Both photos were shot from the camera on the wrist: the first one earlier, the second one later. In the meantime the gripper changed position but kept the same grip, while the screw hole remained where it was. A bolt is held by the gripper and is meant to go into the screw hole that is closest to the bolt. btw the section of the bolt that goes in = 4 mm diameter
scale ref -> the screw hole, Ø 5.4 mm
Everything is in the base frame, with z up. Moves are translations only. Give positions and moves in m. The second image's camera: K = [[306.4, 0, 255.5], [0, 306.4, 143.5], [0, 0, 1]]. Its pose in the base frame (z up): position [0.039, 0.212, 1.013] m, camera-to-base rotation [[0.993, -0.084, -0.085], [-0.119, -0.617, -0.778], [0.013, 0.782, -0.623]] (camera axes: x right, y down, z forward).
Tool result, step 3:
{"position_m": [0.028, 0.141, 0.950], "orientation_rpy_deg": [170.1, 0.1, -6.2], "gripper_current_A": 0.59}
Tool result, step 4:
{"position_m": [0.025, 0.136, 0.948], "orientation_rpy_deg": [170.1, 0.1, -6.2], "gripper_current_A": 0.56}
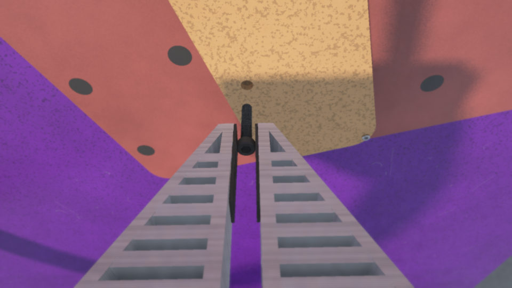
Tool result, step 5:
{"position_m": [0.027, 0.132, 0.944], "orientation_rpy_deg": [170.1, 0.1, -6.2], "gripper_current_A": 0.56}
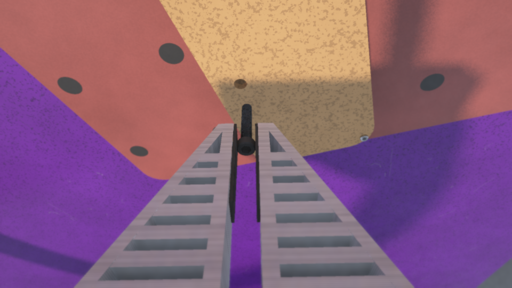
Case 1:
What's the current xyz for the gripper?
[0.027, 0.132, 0.944]
